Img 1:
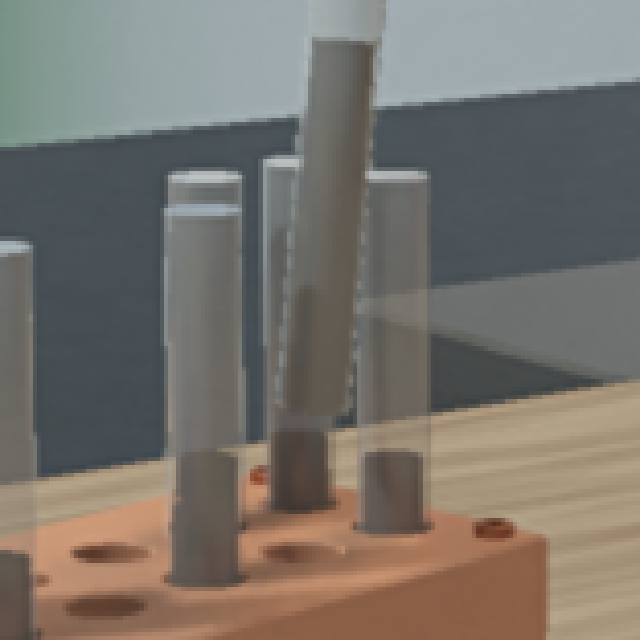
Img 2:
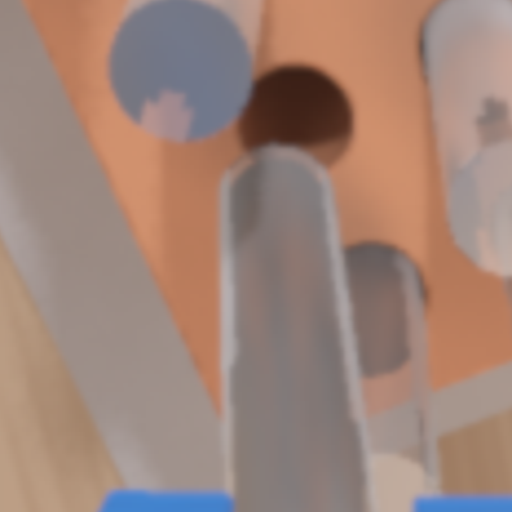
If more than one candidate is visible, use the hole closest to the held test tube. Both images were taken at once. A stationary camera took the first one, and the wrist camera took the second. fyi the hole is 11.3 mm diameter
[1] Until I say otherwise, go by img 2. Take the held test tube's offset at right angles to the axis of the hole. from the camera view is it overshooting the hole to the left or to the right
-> to the left

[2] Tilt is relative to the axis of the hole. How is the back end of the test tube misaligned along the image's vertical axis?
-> Tilted down

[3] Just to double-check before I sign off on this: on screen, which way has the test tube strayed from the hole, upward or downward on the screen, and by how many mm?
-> Downward, 1.1 mm

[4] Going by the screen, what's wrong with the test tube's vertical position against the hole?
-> It's low

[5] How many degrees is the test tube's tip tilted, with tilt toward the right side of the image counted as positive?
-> -3°

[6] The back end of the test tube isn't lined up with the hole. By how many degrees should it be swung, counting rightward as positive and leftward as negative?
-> -3°

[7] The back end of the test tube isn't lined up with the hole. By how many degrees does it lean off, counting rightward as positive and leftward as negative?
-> +3°
